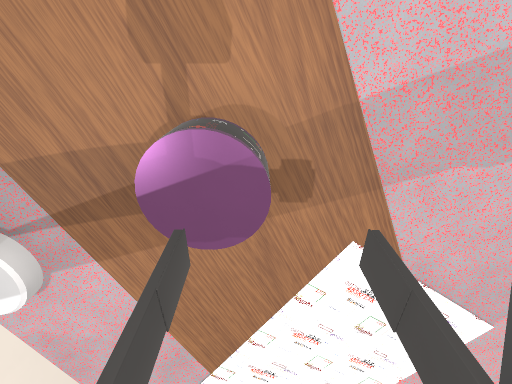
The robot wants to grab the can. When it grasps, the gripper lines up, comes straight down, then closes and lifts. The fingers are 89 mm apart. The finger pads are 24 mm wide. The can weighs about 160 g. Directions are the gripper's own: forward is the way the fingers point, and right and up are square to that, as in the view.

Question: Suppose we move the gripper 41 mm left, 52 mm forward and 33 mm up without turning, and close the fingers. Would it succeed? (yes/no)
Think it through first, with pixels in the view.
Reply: Open fingertips: (137, 152) and (278, 152)
Their height above the table: 21 mm
Way in: clear.
The fingers overlap it by 14 mm from their tips.
Width at the pads: 79 mm
Once gripped, the pads press on it about 20° from head-on.
Weight: about 160 g
Center of mass: (208, 185), 24 mm horizontally from the middle of where it's gripped
The pads can hold that.
Answer: yes

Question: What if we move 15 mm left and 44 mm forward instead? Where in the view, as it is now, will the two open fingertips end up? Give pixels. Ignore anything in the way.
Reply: (182, 203) and (315, 204)

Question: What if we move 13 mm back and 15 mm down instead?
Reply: (184, 289) and (367, 290)

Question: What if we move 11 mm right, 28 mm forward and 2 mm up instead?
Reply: (216, 214) and (363, 215)

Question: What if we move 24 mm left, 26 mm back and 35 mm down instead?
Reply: (133, 340) and (319, 340)
